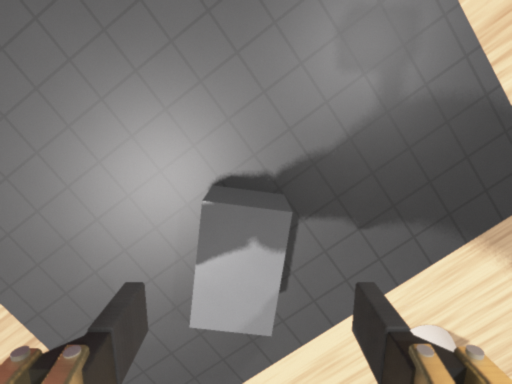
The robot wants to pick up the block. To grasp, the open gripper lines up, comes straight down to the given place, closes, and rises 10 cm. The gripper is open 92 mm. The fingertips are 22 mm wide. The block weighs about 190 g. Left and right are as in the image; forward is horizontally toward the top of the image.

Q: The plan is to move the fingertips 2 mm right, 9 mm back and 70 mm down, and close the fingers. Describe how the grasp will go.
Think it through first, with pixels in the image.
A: Open fingertips: [186, 257] and [320, 257]
Their height above the table: 25 mm
Way in: clear.
The fingers overlap it by 20 mm from their tips.
Width at the pads: 54 mm
Once gripped, the pads press on it head-on.
Weight: about 190 g
Center of mass: [240, 256], 1 mm horizontally from the middle of where it's gripped
The pads can hold that.
Answer: It's held firmly, and lifts cleanly.
